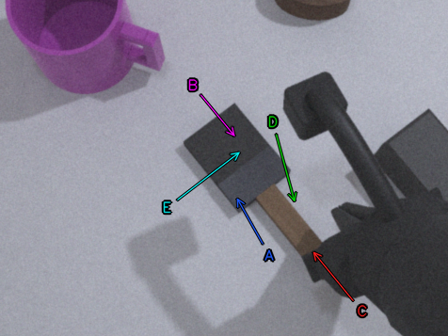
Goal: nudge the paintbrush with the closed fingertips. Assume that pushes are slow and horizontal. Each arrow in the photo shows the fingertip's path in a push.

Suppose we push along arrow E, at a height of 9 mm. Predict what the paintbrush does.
It slides, and turns clockwise by about 25° (seen from above).
